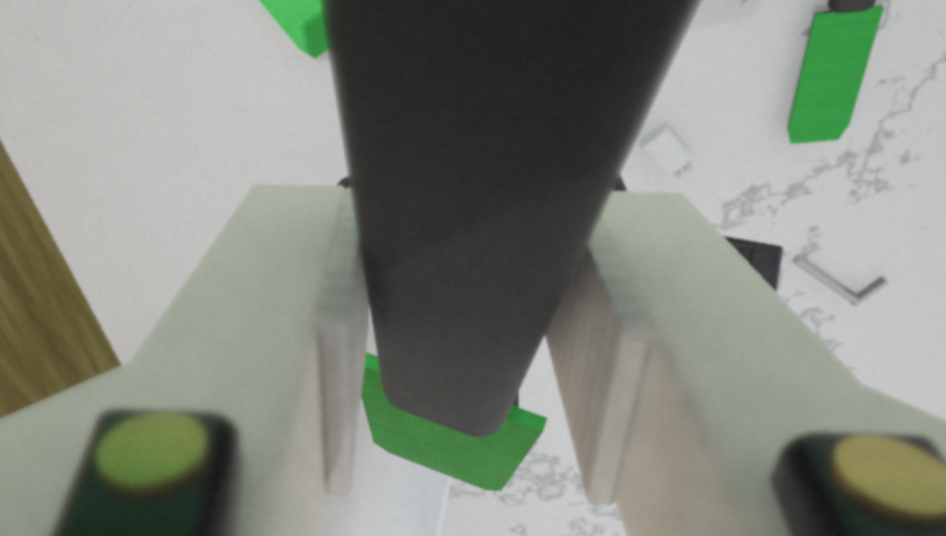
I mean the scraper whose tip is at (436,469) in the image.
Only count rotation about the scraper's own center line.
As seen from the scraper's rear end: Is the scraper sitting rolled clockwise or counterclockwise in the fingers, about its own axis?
clockwise
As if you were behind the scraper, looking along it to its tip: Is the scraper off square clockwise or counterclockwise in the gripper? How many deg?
clockwise, 19°
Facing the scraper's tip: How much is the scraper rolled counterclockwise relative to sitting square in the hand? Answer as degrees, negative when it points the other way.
19
